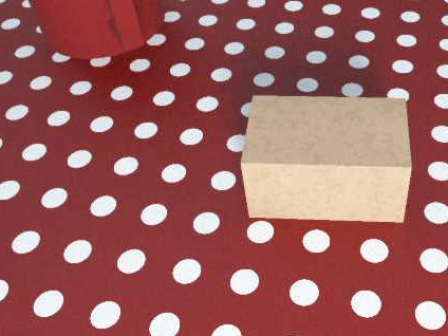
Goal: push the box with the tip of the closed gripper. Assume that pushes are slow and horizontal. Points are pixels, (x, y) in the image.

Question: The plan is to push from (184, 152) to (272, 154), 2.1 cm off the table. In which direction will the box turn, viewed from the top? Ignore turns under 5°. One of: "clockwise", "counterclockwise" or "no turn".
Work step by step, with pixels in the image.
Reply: In the image, it goes mostly right.
The center of mass is at (327, 158).
The push's line passes through the center of mass.
Pushing right, through the center of mass, slides it with almost no turn.
Answer: no turn
